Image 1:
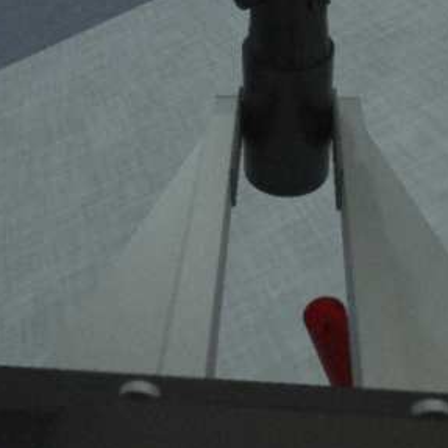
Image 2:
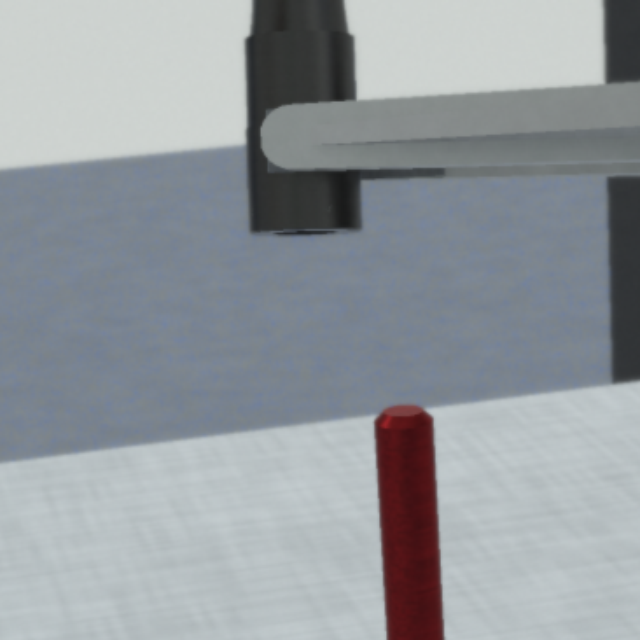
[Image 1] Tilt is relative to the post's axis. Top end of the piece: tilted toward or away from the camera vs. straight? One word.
toward

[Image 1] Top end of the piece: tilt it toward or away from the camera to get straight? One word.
away

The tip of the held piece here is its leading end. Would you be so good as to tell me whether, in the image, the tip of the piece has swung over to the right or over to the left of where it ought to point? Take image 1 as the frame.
It has swung 16° over to the left.

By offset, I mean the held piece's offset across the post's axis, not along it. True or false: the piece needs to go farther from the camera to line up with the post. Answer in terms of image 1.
False

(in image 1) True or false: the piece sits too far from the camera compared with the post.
True
